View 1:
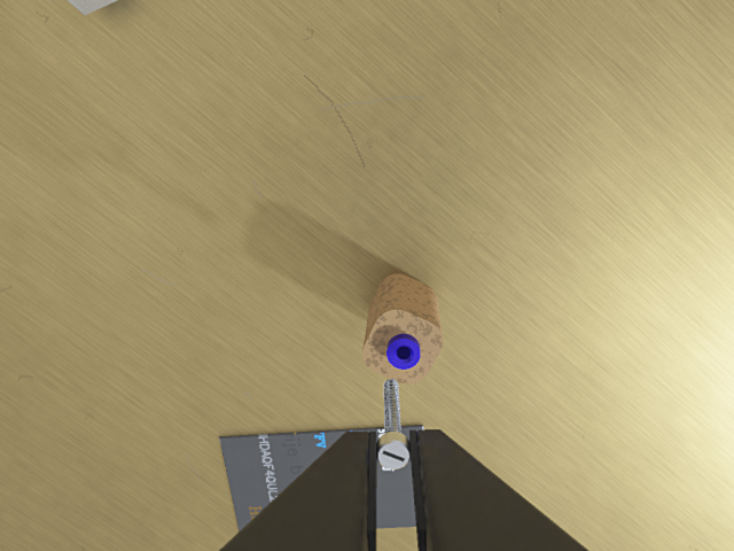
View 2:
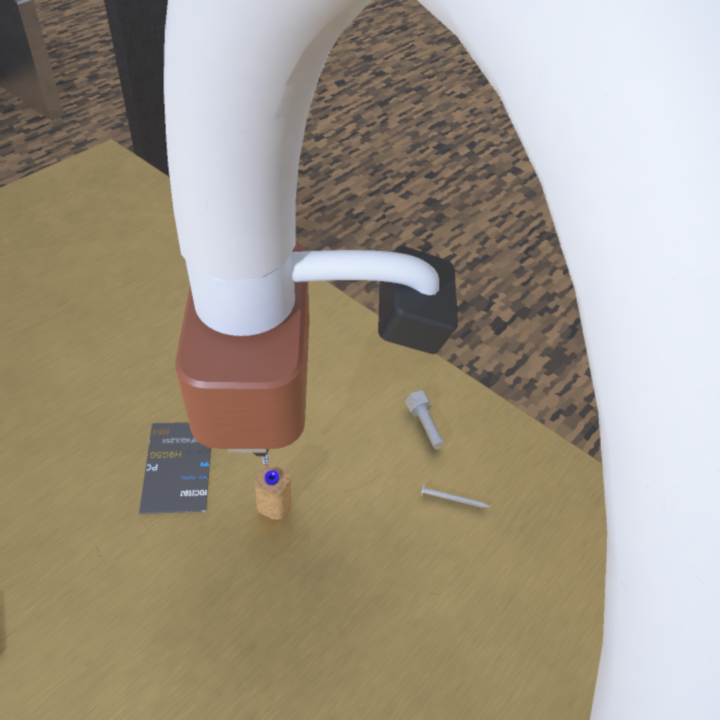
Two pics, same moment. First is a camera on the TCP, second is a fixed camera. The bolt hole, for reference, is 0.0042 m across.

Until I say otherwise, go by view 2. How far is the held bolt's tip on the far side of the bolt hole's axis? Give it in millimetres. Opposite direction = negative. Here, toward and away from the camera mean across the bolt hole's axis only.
3.9
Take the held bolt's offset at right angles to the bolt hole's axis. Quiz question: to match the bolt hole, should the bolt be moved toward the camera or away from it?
Toward it
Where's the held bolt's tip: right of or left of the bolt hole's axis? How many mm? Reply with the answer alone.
left, 3.1 mm
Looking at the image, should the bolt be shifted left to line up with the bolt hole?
No
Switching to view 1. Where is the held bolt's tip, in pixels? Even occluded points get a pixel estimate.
[390, 384]
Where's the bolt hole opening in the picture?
[403, 354]
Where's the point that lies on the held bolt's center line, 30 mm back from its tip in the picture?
[393, 452]
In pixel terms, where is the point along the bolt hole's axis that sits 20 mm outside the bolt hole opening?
[403, 389]
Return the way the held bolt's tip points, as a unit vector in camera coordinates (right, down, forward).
[0.02, -0.34, 0.94]
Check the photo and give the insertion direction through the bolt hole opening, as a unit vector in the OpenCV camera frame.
[0.06, -0.32, 0.95]
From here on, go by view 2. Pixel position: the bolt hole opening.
[271, 476]
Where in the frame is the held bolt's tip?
[266, 462]
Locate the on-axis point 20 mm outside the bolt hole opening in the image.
[270, 459]
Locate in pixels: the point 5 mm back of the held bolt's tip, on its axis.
[265, 458]
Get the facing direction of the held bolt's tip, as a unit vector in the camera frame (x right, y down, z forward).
[-0.03, 0.64, 0.77]
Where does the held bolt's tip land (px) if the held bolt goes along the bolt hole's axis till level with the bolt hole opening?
[266, 471]
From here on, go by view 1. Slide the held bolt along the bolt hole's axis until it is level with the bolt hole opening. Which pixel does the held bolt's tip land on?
[391, 365]
